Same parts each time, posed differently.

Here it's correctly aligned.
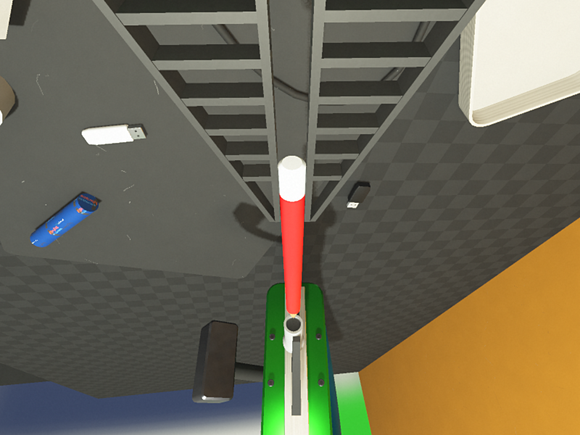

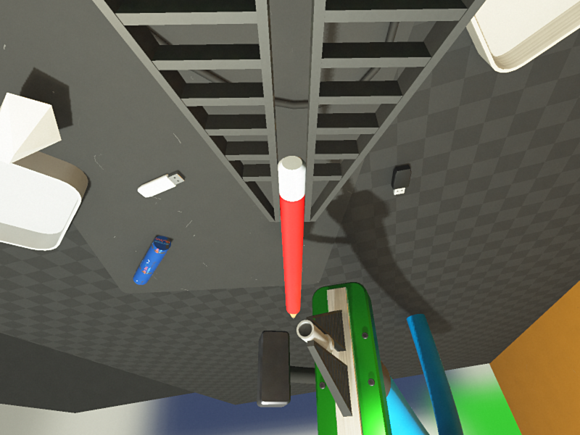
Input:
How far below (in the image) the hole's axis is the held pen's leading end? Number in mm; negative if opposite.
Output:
-0.2
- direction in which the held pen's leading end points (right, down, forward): [0.01, 0.59, 0.81]
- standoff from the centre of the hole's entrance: 20.4 mm
